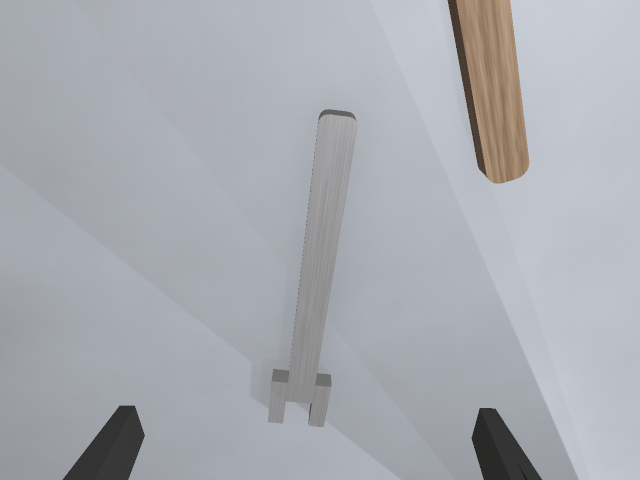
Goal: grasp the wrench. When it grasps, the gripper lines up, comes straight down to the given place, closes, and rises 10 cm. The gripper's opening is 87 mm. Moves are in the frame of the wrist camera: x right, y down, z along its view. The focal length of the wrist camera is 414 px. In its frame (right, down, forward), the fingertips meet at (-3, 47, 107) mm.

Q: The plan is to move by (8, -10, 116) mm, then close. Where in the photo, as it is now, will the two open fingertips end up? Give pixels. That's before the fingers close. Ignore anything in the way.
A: (248, 308) and (409, 309)

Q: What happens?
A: It's held firmly, and lifts cleanly.

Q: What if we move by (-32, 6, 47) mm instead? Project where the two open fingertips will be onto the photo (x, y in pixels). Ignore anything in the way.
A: (109, 381) and (342, 382)

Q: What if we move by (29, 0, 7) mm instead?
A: (253, 409) and (569, 412)

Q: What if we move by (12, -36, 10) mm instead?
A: (198, 280) and (506, 281)
